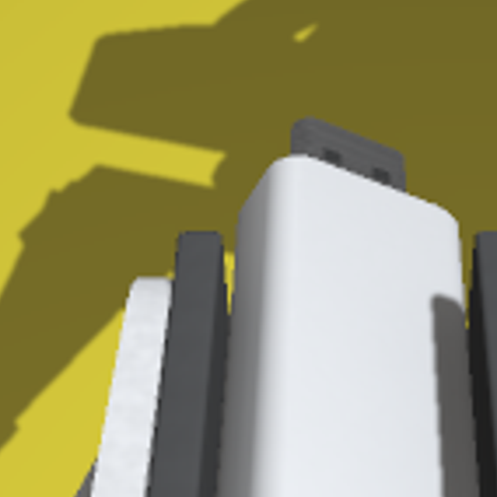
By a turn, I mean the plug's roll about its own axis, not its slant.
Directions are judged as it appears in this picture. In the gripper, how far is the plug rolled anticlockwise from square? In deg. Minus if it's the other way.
-28
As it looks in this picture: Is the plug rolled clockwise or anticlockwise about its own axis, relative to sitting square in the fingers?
clockwise
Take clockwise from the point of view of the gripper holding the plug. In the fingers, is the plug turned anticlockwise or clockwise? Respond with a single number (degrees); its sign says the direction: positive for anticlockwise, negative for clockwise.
-28
